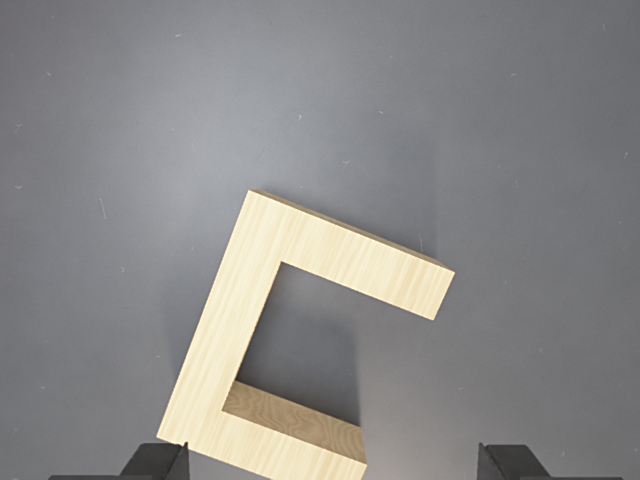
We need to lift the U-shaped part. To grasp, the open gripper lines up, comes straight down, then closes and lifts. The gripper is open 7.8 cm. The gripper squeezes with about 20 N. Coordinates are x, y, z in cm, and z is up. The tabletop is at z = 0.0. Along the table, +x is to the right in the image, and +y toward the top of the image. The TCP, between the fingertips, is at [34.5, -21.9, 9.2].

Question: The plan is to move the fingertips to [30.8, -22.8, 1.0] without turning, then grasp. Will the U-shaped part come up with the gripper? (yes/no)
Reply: yes

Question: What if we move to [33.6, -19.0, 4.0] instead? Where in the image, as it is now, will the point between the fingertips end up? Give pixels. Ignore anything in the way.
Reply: [308, 308]

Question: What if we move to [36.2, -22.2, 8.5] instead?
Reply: [392, 464]

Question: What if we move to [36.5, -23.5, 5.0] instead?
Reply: [384, 431]

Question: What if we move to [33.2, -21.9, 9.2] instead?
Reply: [286, 470]

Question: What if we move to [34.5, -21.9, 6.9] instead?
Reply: [331, 422]

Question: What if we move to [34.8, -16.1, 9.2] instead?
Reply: [349, 260]
